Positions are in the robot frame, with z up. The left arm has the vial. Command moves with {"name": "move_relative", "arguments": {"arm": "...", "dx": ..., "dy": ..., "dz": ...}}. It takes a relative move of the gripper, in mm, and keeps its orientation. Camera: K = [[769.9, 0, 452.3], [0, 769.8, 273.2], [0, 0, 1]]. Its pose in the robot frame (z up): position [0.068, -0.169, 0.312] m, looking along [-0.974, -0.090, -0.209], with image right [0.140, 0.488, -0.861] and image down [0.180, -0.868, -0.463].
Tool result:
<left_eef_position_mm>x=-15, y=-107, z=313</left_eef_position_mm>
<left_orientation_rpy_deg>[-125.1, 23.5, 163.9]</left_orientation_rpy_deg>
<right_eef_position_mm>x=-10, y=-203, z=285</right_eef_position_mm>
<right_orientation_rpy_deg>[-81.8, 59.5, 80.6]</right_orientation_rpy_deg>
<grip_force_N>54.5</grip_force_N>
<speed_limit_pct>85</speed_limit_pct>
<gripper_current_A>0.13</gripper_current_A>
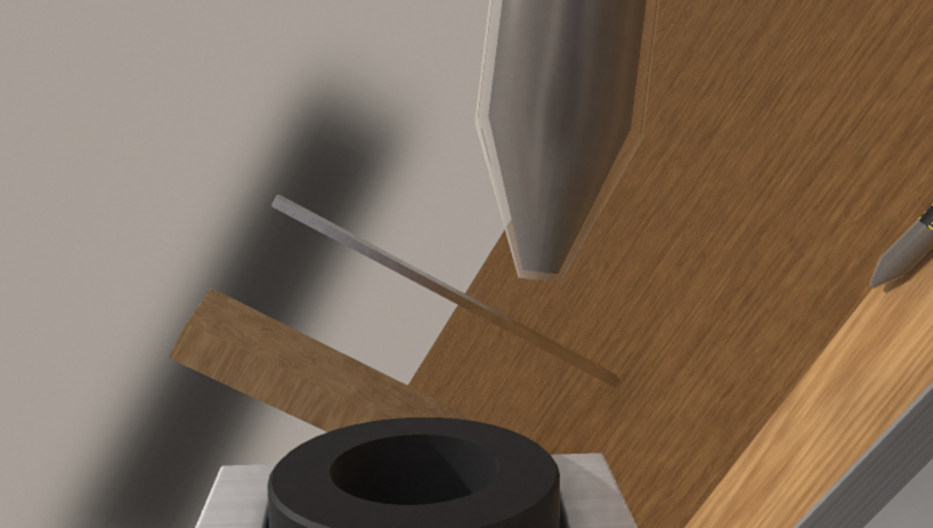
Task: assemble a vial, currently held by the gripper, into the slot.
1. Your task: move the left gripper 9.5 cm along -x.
{"name": "move_relative", "arguments": {"arm": "left", "dx": -95, "dy": 0, "dz": 0}}

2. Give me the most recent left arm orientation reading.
[-125.1, 23.5, 163.9]

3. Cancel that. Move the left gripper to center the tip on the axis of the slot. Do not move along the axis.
{"name": "move_relative", "arguments": {"arm": "left", "dx": -1, "dy": -6, "dz": 11}}
